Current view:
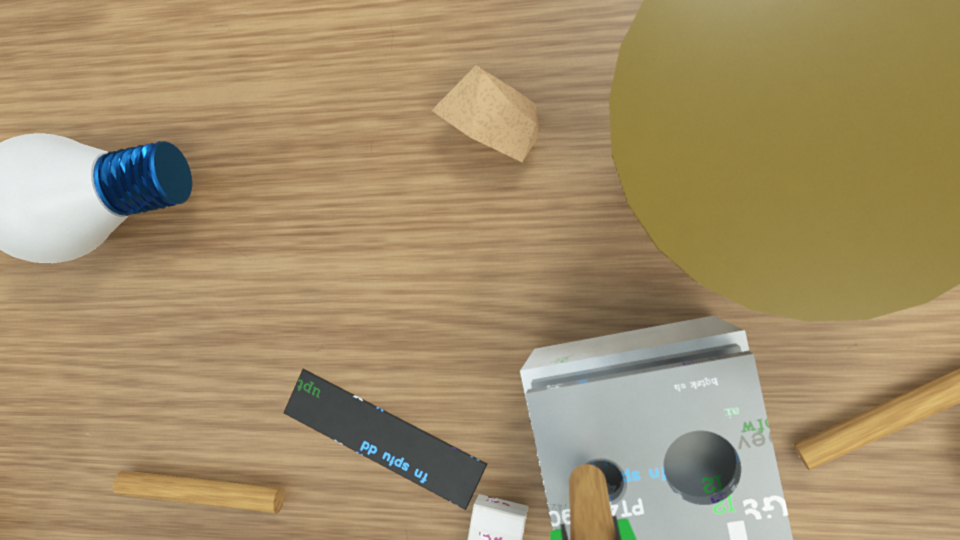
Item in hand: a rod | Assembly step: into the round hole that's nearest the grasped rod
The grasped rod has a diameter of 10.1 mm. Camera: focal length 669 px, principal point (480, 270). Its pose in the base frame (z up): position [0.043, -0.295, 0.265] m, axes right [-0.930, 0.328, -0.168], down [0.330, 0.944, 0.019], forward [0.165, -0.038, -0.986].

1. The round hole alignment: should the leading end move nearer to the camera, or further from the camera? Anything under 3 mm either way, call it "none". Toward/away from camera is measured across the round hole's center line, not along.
none
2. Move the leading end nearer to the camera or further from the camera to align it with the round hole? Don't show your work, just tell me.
Further
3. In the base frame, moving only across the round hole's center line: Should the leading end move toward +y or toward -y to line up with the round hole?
+y
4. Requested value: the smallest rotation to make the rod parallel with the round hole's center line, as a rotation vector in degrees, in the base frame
[0, 3, 0]
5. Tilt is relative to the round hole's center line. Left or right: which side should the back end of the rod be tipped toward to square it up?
Left
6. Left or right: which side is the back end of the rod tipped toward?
Right
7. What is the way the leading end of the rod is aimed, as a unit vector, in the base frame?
[0.05, -0.01, -1.00]
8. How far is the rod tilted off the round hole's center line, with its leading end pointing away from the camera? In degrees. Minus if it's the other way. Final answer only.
1
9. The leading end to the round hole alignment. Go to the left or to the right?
Right
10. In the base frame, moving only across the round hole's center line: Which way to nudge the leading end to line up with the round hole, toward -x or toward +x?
-x
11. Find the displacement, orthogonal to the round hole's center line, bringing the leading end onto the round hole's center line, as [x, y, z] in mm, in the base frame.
[-3.4, 2.6, 0.0]
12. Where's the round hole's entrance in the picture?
(602, 482)
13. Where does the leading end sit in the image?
(587, 482)
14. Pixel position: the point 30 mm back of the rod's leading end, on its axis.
(591, 524)
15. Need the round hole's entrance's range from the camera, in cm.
20.0 cm
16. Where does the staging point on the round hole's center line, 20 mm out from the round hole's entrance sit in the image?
(603, 509)
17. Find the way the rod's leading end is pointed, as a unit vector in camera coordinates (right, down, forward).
[0.12, -0.01, 0.99]
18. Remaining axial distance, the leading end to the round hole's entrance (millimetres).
4.3 mm
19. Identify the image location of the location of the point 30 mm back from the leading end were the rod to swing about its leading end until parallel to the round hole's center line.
(585, 525)
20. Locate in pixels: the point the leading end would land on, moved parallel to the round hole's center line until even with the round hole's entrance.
(587, 477)
